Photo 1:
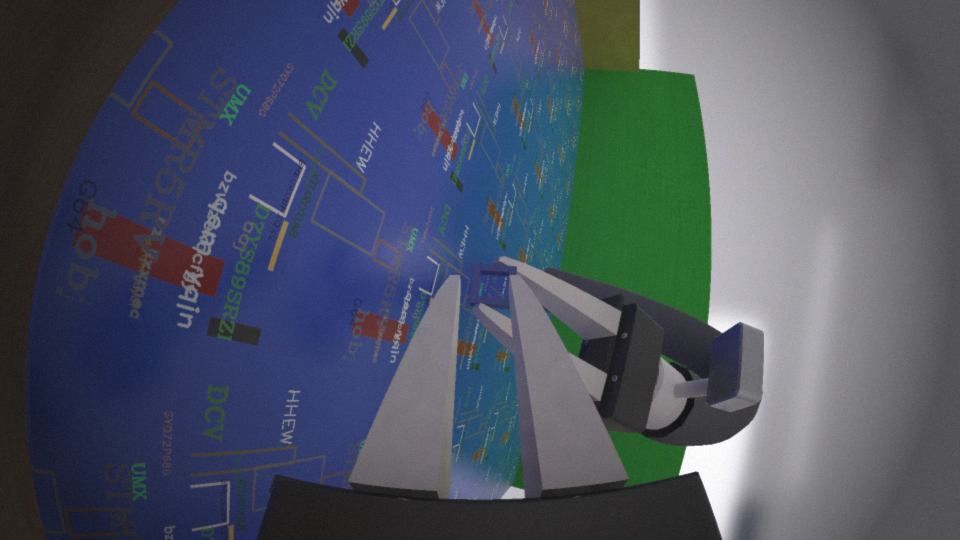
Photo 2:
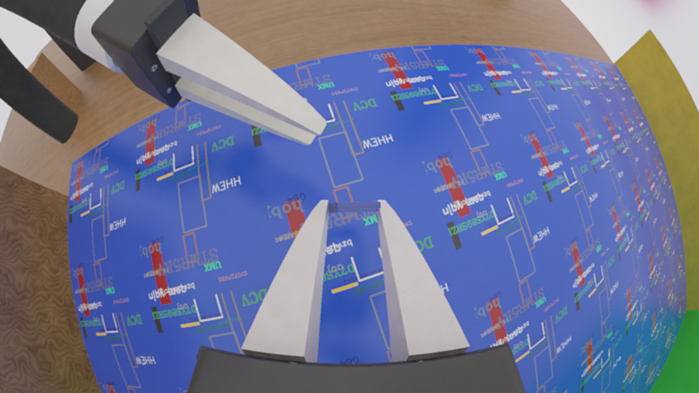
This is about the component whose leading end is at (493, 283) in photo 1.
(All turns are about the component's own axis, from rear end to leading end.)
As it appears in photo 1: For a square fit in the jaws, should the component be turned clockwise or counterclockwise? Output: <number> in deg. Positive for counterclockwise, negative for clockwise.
-15
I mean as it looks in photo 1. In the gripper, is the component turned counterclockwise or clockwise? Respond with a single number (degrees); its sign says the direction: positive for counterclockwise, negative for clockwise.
15
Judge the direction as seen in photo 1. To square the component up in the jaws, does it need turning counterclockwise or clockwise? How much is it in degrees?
clockwise, 15°
